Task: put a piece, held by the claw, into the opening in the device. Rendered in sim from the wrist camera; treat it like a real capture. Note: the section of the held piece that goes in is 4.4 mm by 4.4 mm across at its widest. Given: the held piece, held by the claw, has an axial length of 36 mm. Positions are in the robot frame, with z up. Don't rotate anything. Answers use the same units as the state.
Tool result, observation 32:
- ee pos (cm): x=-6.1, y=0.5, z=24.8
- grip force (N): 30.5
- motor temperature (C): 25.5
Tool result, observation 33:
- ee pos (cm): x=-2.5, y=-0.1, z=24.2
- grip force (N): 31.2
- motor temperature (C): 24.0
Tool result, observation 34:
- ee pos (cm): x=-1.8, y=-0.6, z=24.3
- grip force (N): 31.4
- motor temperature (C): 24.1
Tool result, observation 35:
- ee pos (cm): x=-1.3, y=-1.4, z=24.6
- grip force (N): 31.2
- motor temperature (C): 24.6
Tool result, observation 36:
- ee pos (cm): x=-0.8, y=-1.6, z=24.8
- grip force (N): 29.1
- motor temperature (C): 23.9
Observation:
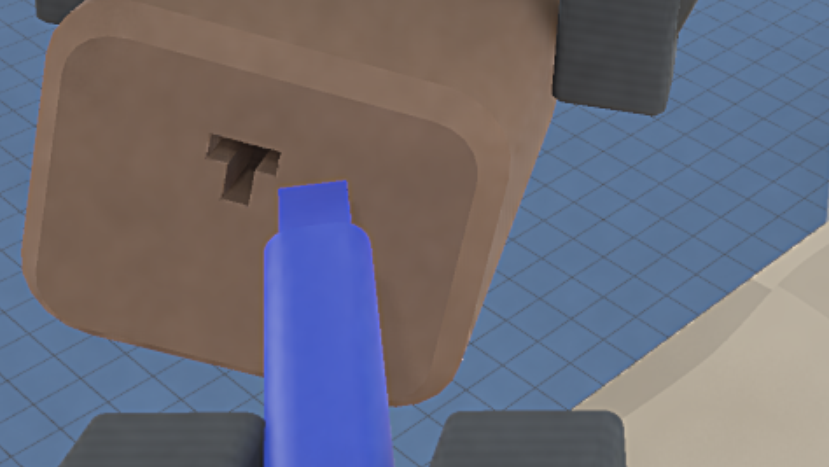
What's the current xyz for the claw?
x=-0.8, y=-1.6, z=24.8
